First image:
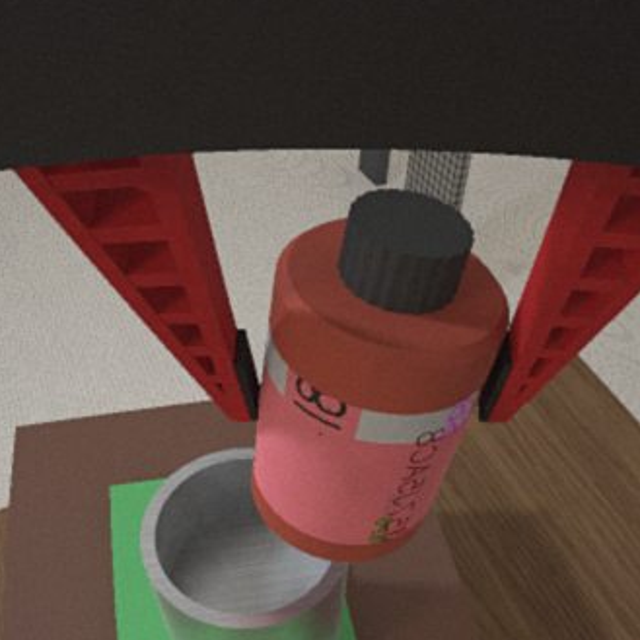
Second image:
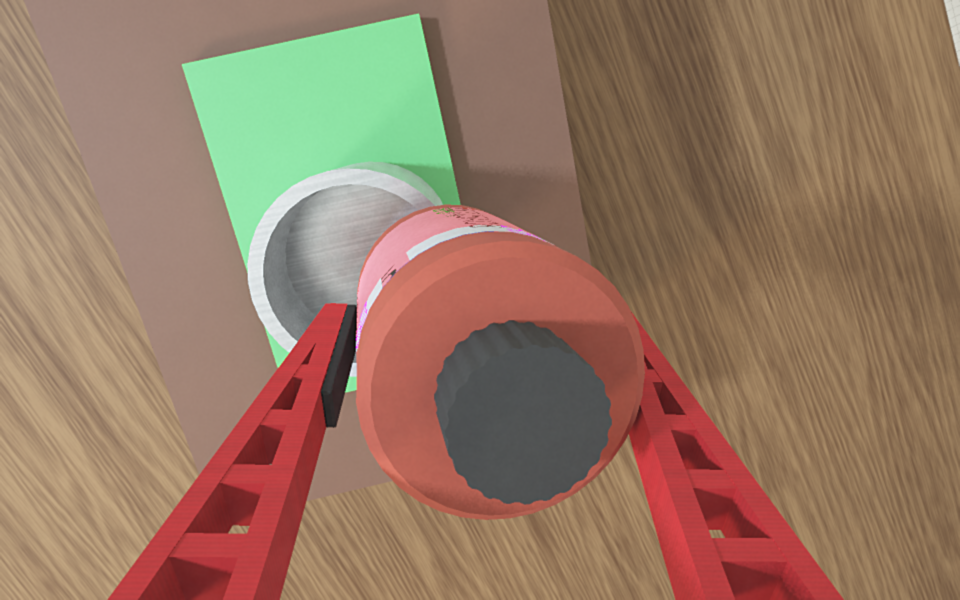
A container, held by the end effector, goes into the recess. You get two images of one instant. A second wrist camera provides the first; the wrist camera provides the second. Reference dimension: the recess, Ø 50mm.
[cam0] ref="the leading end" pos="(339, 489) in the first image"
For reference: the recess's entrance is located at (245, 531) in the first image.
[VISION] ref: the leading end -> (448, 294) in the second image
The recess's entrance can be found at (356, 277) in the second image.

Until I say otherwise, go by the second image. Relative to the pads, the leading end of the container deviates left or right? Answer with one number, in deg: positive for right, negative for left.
-10
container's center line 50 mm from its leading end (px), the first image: (380, 338)
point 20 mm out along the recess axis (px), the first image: (241, 488)
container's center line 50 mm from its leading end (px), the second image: (488, 359)
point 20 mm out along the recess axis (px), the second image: (348, 293)
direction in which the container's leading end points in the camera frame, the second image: [-0.18, -0.24, 0.95]
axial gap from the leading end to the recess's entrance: 21.1 mm
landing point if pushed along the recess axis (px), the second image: (445, 276)
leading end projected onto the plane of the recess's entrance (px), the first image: (335, 534)
